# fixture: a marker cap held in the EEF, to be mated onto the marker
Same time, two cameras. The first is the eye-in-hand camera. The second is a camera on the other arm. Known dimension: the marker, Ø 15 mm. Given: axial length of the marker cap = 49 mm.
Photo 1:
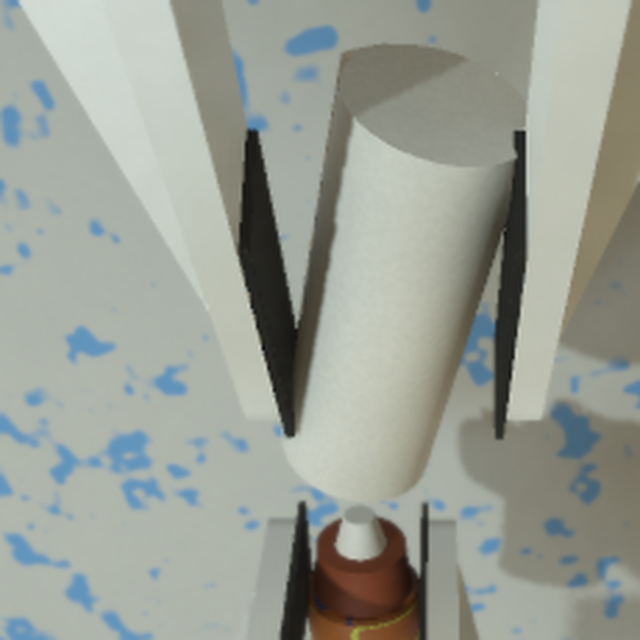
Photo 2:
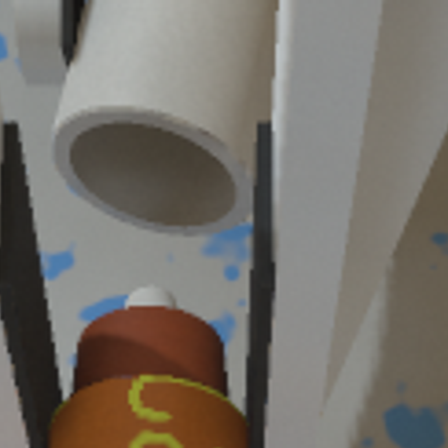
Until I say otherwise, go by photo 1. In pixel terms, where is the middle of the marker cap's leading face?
[355, 446]
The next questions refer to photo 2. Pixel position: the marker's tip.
[151, 302]
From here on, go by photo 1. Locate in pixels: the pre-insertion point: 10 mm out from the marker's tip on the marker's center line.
[356, 458]
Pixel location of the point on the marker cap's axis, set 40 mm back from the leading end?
[418, 186]
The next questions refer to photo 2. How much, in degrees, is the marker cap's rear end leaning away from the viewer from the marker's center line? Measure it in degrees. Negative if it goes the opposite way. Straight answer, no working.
-11
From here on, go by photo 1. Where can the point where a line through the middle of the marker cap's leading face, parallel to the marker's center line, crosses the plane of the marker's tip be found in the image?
[359, 520]
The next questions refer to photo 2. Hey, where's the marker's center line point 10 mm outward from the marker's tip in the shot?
[152, 212]
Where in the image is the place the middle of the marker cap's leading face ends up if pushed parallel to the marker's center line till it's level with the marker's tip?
[151, 293]
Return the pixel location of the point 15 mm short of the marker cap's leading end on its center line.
[188, 32]
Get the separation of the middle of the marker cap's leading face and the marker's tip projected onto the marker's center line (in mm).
12.9 mm
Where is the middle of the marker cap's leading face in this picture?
[153, 177]
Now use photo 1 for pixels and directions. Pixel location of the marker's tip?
[359, 515]
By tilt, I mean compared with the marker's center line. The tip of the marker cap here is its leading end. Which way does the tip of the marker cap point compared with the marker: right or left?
Left
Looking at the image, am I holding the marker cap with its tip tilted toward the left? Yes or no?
Yes
